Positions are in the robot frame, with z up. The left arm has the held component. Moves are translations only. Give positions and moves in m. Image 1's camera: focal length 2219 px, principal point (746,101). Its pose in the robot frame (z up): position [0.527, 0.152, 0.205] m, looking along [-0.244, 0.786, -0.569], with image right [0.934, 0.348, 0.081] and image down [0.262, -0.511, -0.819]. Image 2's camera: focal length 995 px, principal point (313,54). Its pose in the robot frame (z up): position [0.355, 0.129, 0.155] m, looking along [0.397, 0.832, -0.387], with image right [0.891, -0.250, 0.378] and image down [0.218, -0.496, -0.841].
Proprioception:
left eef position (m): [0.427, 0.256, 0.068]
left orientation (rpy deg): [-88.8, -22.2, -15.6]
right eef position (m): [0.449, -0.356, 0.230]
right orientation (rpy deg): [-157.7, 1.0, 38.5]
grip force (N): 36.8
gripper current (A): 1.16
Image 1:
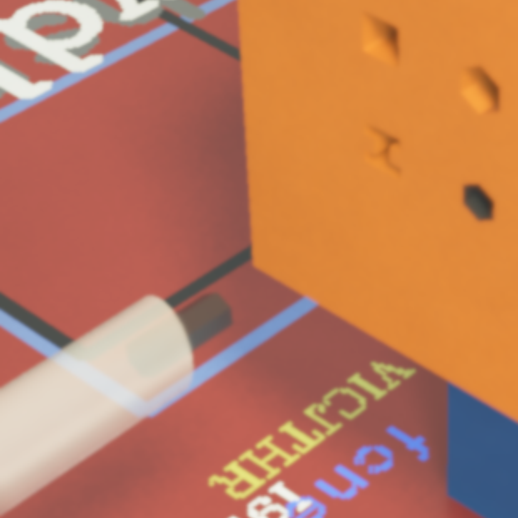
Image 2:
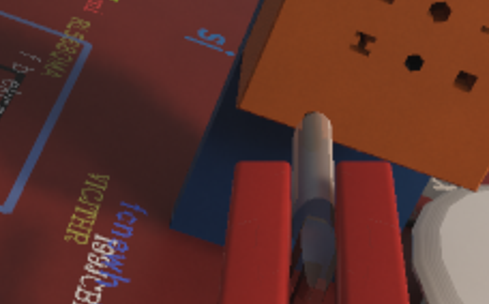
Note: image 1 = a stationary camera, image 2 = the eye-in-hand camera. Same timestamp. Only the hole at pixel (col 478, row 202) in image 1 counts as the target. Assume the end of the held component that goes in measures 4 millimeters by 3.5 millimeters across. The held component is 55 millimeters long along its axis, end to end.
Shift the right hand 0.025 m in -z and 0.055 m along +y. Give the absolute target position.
[0.449, -0.301, 0.205]
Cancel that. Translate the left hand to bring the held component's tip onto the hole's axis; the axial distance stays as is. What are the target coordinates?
[0.444, 0.251, 0.081]
